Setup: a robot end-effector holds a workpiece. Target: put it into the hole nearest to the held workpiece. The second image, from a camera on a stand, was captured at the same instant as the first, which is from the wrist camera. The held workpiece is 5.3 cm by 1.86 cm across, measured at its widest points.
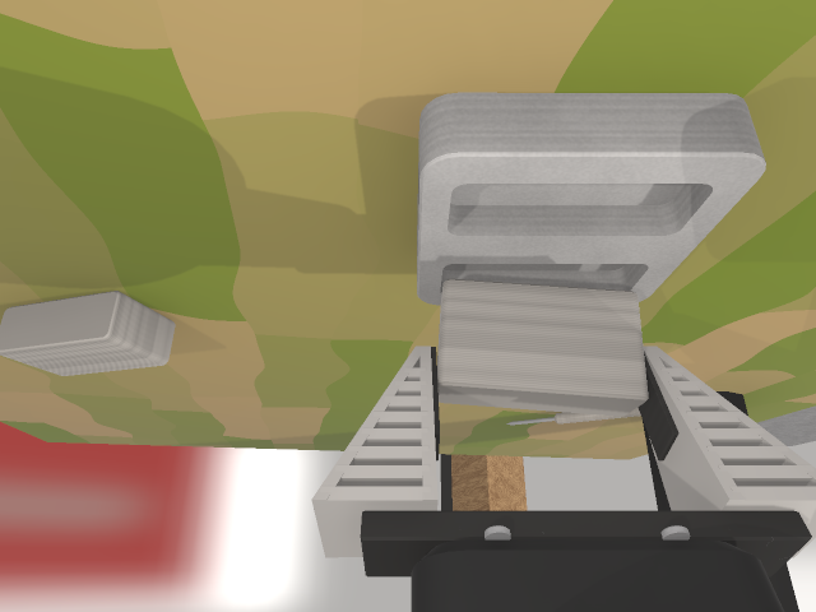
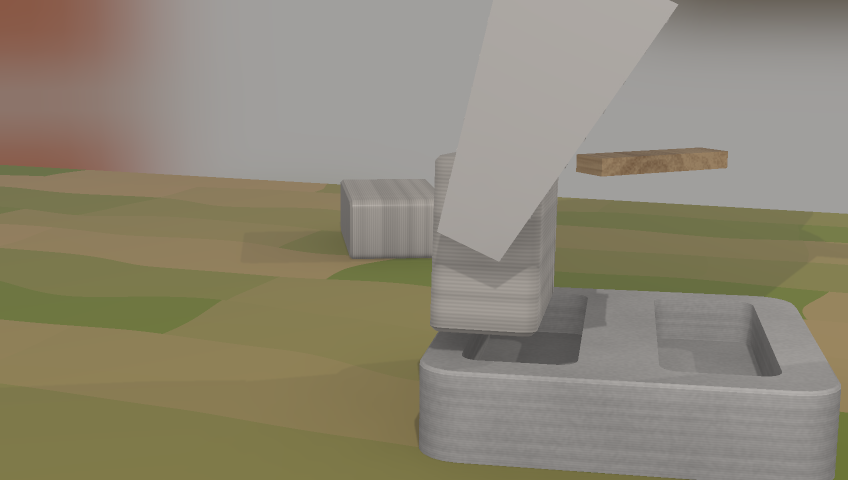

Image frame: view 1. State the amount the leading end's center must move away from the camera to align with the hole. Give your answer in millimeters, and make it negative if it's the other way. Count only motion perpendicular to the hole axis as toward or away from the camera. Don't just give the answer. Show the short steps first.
View 1: leading end at [534, 298], hole at [539, 281]
View 2: leading end at [497, 310], hole at [530, 323]
Let g be the gap along the axis, d the offset away from view 1's camera, and s the offset to the right in view 1
s ≈ -1.9 mm
In view 1 it looks 4.7 mm out along the axis: 0.9 g + 0.44 d = 4.7
In view 2 it looks -6.4 mm across the axis (right is positive): -0.98 d + 0.18 s = -6.4
Solving: g = 2.2 mm, d = 6.2 mm
Answer: -6.2
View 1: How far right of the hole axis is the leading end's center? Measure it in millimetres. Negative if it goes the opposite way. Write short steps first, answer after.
Leading end at [534, 298], hole at [539, 281]
Gap along the axis ≈ 2.2 mm
Pushed straight in, it lands at [533, 291]
Its miss has a component of 7.0 px left
Scale that way ≈ 3.64 px/mm
Offset = 7.0 / 3.64 = 1.9 mm
Answer: -1.9
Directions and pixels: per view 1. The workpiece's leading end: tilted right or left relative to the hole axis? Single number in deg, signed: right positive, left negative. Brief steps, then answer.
Leading end at [534, 298]
30 mm back along its center line: [536, 400]
If it were straight, that would be at [544, 401]
The difference has a component of 8.4 px left
At about 3.89 px/mm, that's 8.4 / 3.89 = 2.2 mm
Its rear end leans asin(2.2 / 30) = 4° that way, so its leading end points right
Answer: +4
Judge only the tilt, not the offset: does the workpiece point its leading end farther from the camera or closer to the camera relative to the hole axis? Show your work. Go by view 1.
Leading end at [534, 298]
30 mm back along its center line: [536, 400]
If it were straight, that would be at [544, 401]
The difference has a component of 0.8 px closer to the camera
At about 0.95 px/mm, that's 0.8 / 0.95 = 0.8 mm
Its rear end leans asin(0.8 / 30) = 2° that way, so its leading end points farther from the camera
Answer: farther
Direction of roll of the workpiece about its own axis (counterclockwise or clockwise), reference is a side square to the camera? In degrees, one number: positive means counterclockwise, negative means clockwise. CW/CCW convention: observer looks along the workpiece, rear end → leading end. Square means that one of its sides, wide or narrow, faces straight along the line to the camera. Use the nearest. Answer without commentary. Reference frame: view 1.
-12
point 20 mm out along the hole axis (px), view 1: [547, 349]
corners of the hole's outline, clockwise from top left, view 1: [443, 263], [652, 263], [625, 296], [439, 296]
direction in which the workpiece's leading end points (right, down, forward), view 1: [0.08, -0.91, 0.41]
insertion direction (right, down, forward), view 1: [0.00, -0.91, 0.41]
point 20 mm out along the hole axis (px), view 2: [533, 220]
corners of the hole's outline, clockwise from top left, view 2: [494, 290], [588, 294], [577, 365], [459, 359]
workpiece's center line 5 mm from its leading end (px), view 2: [498, 284]
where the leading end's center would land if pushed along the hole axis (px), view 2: [497, 321]
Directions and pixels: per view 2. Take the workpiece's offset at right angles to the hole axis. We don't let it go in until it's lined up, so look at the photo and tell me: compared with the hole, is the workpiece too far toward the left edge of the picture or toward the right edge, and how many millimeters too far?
Toward the left edge, 6.4 mm
